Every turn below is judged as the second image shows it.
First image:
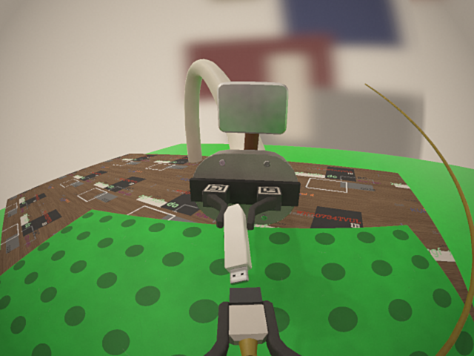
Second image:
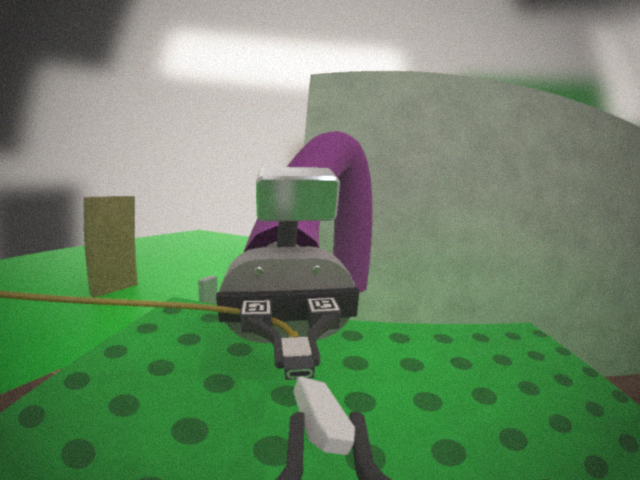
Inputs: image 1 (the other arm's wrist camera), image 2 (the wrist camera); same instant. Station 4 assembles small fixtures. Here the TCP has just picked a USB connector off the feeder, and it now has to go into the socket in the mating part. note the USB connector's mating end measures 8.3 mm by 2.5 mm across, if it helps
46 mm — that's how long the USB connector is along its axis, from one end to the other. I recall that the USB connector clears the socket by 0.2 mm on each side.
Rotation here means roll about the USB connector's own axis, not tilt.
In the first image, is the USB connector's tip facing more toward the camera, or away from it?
Toward
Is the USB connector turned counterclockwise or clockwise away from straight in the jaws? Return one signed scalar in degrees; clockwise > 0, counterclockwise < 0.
19
